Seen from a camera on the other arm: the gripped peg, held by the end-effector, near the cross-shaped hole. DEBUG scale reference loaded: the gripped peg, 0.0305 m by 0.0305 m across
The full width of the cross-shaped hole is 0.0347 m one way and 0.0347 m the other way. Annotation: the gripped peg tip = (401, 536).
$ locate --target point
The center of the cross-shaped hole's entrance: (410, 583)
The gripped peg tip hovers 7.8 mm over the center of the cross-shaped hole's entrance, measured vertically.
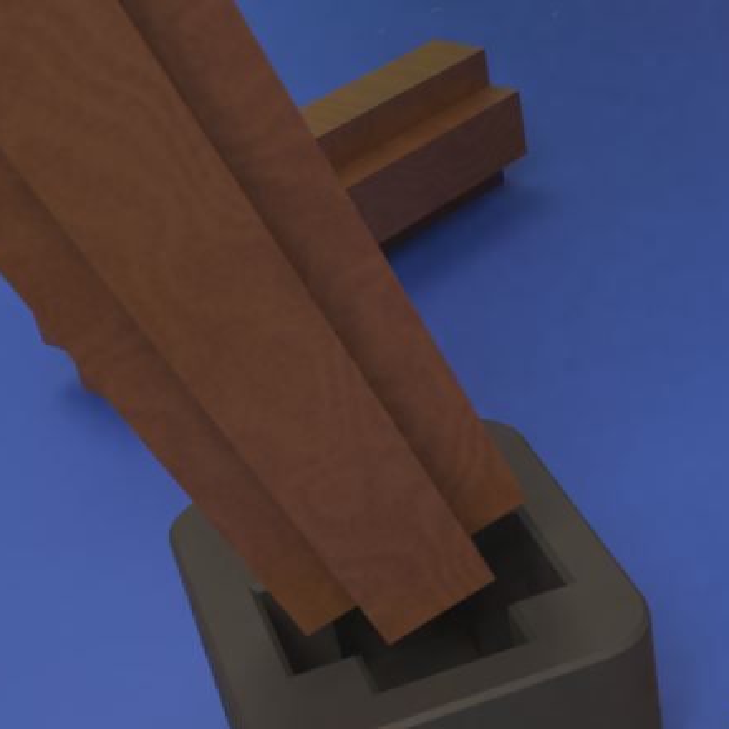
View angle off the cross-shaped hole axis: 54.2°
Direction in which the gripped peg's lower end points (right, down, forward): [0.30, 0.55, 0.78]
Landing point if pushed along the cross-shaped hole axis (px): (412, 587)
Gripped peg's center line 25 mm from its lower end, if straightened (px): (361, 355)
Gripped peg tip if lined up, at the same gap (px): (399, 532)
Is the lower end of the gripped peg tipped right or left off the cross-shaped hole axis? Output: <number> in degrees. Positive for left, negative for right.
-16.2
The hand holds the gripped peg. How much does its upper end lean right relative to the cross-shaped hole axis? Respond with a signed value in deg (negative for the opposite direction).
-16.2
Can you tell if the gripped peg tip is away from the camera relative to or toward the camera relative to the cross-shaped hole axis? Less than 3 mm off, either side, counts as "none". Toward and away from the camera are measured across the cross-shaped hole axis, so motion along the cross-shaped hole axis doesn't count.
none
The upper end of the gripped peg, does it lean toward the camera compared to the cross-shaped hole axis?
Yes
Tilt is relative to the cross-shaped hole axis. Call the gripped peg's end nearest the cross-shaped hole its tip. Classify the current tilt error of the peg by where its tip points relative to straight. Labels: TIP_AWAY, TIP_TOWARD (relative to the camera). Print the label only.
TIP_AWAY
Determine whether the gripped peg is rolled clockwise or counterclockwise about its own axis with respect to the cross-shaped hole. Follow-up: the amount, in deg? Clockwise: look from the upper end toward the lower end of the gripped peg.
0.2° counterclockwise
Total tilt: 20.3°
